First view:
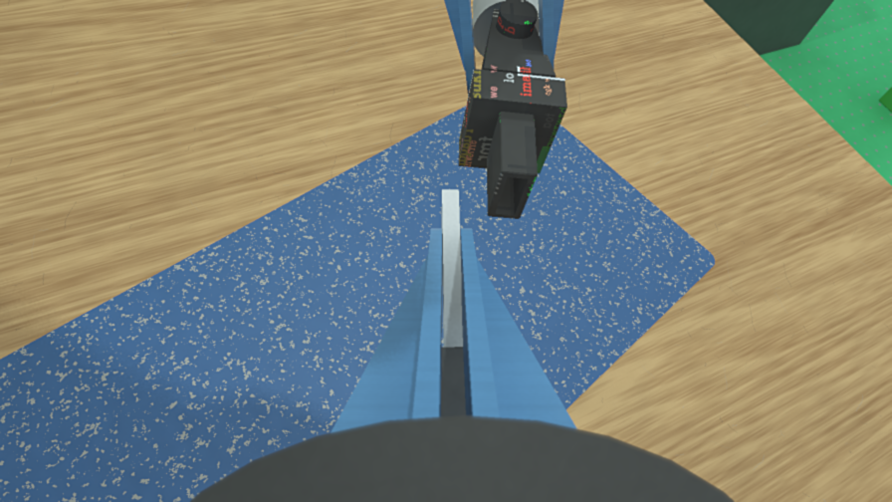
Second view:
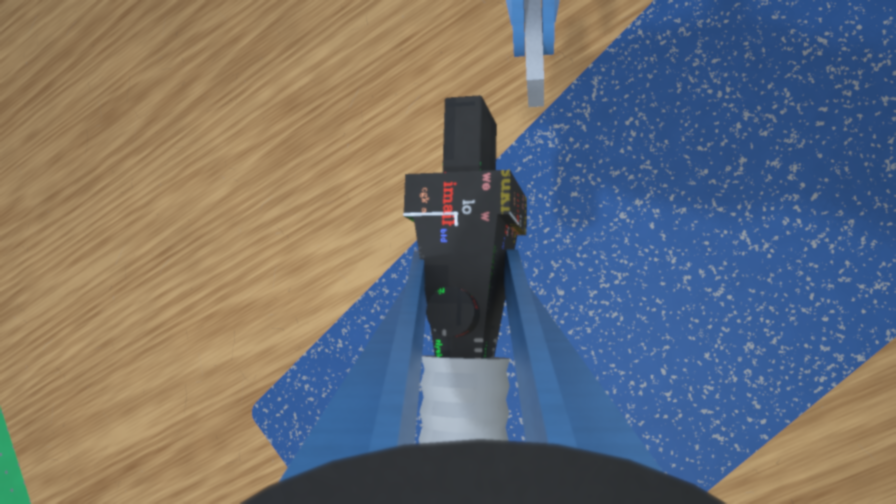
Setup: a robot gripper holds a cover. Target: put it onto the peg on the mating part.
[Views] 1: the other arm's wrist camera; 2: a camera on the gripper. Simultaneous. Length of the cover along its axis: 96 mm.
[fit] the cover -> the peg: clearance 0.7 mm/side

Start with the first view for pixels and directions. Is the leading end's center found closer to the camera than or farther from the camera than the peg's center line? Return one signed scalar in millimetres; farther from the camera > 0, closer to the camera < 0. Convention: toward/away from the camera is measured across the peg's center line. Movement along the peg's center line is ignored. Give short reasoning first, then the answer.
The first view: leading end at [511, 197], peg at [449, 206]
The second view: leading end at [472, 111], peg at [535, 93]
Let g be the gap along the axis, d the offset away from the first view's camera, and s the offset to the right in the first view
s ≈ 17.0 mm
In the first view it looks 2.1 mm out along the axis: 0.86 g - 0.51 d + 0.03 s = 2.1
In the second view it looks 3.4 mm out along the axis: 0.91 g + 0.42 d - 0.04 s = 3.4
Solving: g = 3.3 mm, d = 2.5 mm
Answer: 2.5
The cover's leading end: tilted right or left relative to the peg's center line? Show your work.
Leading end at [511, 197]
50 mm back along its center line: [507, 67]
If it were straight, that would be at [500, 61]
The difference has a component of 6.4 px right
At about 3.18 px/mm, that's 6.4 / 3.18 = 2.0 mm
Its tail end leans asin(2.0 / 50) = 2° that way, so its leading end points left
Answer: Left
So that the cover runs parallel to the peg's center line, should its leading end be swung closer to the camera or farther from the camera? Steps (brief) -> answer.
Leading end at [511, 197]
50 mm back along its center line: [507, 67]
If it were straight, that would be at [500, 61]
The difference has a component of 6.2 px farther from the camera
At about 2.27 px/mm, that's 6.2 / 2.27 = 2.7 mm
Its tail end leans asin(2.7 / 50) = 3° that way, so its leading end points closer to the camera
Answer: Farther
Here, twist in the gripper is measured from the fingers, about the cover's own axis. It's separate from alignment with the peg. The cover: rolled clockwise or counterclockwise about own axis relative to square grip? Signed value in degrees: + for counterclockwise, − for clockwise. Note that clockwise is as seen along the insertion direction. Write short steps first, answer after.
Across its leading end, its midline runs from [493, 195] to [528, 198]
Square in the fingers, that would run from [493, 197] to [528, 196]
So it's rolled about 13° counterclockwise
Answer: 13
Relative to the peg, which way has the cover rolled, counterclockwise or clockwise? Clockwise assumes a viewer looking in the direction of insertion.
Counterclockwise
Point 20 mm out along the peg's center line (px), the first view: [448, 146]
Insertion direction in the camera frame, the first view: [0.02, 0.89, -0.45]
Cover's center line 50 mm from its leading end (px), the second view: [467, 296]
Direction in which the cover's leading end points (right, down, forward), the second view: [0.03, -0.99, 0.14]
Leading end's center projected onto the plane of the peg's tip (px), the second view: [472, 100]
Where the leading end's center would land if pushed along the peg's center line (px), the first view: [511, 207]
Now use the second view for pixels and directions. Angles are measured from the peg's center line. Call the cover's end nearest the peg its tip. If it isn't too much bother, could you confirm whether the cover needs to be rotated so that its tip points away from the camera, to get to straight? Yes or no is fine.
Yes
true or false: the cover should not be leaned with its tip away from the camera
false
